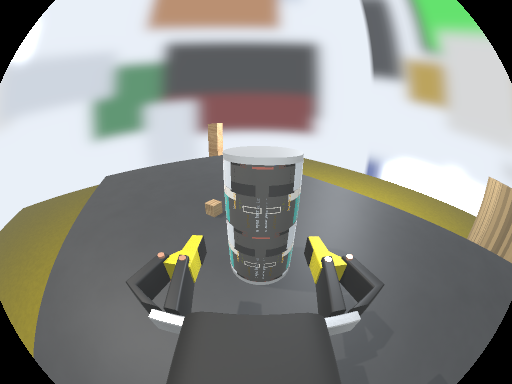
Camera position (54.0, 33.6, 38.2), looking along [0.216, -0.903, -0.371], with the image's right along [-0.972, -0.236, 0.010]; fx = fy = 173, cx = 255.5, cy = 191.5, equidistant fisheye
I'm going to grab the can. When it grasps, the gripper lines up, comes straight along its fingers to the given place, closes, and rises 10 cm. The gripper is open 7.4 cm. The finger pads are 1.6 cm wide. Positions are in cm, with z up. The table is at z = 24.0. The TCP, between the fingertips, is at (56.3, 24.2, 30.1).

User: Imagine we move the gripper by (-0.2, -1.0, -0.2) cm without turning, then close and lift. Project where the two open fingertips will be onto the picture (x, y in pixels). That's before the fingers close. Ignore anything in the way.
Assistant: (214, 238) and (308, 239)

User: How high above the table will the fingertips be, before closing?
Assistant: 5.9 cm

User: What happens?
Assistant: The fingers miss it, and close on air.

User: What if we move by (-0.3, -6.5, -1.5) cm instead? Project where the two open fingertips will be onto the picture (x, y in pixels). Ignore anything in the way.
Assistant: (237, 219) and (305, 219)

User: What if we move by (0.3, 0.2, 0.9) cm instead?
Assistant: (198, 235) and (303, 236)

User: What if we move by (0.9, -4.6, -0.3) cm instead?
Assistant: (219, 217) and (295, 217)

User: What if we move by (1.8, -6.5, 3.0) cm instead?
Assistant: (217, 178) and (290, 178)
